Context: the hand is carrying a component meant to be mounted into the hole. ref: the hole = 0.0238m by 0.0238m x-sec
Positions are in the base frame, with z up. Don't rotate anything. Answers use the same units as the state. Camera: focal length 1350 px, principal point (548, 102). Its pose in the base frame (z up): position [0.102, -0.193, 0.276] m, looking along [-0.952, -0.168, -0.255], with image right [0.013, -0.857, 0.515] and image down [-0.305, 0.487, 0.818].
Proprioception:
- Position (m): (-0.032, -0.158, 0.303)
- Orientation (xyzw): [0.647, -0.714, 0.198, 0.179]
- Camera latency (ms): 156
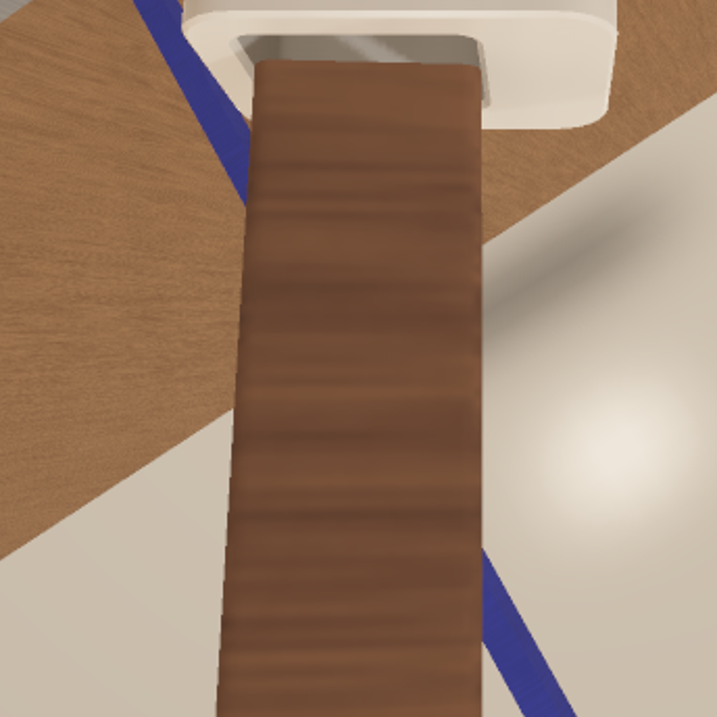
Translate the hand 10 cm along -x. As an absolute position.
(-0.132, -0.158, 0.303)
